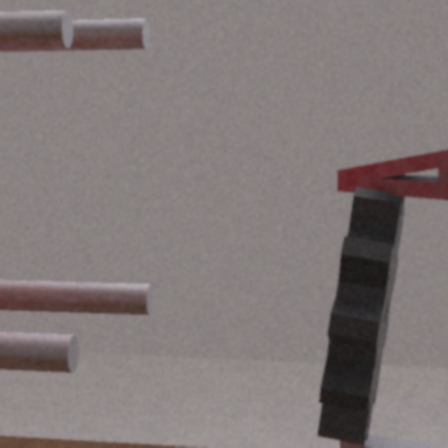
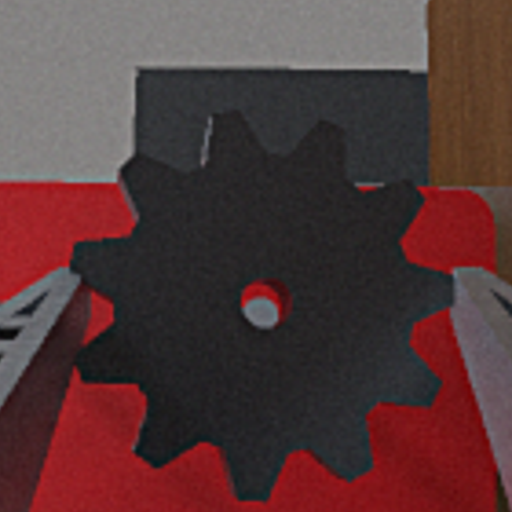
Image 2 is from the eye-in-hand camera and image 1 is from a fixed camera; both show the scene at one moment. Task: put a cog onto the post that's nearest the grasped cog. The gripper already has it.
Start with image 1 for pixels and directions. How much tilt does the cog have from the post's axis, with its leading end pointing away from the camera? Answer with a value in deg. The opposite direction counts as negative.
-2
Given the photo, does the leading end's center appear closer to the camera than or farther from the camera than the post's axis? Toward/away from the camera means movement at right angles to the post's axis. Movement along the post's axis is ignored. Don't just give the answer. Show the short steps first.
Leading end at (340, 306), post at (150, 299)
Gap along the axis ≈ 38.5 mm
Pushed straight on, it lands at (148, 300)
Its miss has a component of 1.4 px closer to the camera
Scale that way ≈ 1.17 px/mm
Offset = 1.4 / 1.17 = 1.2 mm
So: Closer
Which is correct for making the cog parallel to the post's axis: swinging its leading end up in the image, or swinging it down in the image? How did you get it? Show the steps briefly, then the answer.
Leading end at (340, 306)
10 mm back along its center line: (392, 315)
If it were straight, that would be at (393, 308)
The difference has a component of 7.7 px down in the image
At about 5.22 px/mm, that's 7.7 / 5.22 = 1.5 mm
Its rear end leans asin(1.5 / 10) = 9° that way, so its leading end points up in the image
So: Down
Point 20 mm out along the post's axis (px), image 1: (248, 302)
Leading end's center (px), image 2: (257, 307)
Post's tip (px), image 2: (260, 315)
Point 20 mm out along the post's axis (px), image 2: (259, 308)
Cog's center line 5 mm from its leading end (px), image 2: (262, 304)
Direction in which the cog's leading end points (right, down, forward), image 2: [-0.15, 0.26, 0.95]
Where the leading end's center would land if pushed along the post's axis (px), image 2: (260, 322)
